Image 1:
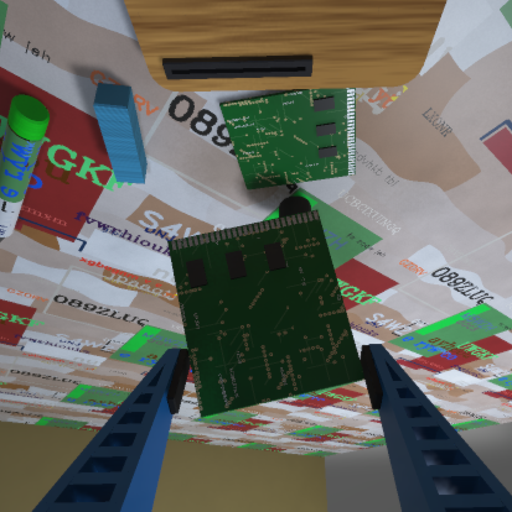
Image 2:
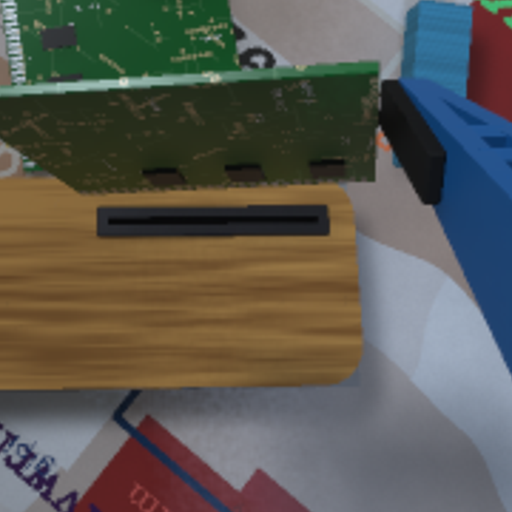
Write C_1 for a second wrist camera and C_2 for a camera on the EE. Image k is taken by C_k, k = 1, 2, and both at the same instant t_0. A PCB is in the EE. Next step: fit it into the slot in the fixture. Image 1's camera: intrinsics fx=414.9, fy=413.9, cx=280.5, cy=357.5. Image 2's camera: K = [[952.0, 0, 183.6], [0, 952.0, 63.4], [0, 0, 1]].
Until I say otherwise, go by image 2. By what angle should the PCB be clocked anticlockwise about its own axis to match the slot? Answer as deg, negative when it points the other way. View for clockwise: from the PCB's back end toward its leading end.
0

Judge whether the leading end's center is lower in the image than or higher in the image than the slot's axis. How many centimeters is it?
Lower, 0.59 cm

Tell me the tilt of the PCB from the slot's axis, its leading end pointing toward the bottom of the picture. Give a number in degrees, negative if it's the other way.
0

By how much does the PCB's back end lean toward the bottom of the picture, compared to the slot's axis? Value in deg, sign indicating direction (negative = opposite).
0

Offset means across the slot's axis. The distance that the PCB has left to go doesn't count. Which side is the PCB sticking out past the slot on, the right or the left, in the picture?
left

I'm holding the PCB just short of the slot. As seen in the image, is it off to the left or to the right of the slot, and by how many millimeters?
To the left, 2.4 mm
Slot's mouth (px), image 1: [238, 70]
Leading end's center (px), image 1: [243, 226]
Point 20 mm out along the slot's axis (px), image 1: [238, 111]
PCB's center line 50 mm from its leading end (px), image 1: [274, 357]
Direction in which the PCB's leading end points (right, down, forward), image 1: [-0.23, -0.95, 0.22]
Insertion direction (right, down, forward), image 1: [-0.02, -0.97, 0.22]
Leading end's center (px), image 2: [224, 184]
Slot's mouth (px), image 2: [213, 220]
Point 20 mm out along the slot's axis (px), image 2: [218, 206]
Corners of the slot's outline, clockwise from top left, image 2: [109, 217], [316, 215], [317, 223], [109, 224]
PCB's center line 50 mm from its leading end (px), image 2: [174, 112]
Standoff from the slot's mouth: 7.51 cm
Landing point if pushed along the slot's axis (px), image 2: [204, 242]
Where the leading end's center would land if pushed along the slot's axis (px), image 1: [243, 57]
